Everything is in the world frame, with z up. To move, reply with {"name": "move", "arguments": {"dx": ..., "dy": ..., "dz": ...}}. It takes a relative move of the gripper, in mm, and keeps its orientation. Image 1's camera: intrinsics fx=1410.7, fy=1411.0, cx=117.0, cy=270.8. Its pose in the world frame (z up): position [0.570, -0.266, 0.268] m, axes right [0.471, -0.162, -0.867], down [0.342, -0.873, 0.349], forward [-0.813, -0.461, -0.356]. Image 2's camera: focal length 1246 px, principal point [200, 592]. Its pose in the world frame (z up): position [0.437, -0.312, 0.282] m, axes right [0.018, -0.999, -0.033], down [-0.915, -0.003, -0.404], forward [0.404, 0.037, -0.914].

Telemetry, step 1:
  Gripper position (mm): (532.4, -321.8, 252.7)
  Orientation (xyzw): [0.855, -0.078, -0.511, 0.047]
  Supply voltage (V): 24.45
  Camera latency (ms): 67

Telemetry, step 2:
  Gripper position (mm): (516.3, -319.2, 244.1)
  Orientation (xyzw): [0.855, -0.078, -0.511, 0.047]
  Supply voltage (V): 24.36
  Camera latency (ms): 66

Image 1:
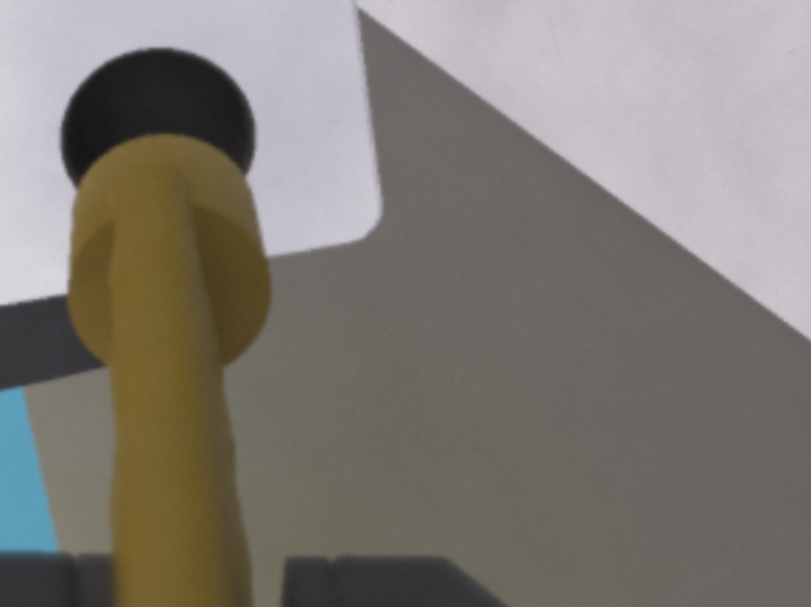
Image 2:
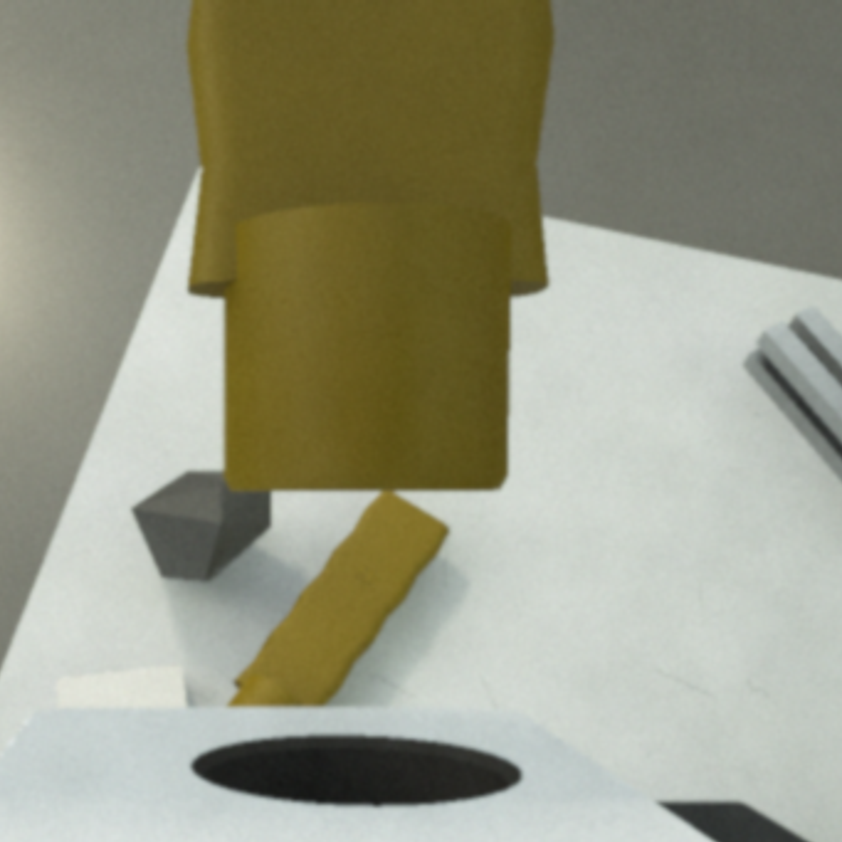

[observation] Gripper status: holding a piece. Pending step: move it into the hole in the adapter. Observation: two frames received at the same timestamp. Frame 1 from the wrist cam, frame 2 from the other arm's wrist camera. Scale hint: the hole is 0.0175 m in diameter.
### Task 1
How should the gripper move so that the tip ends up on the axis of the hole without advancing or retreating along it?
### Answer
{"name": "move", "arguments": {"dx": 0.0, "dy": 0.4, "dz": -0.1}}

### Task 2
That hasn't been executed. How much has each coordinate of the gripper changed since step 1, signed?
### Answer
(-16.1, 2.6, -8.6)
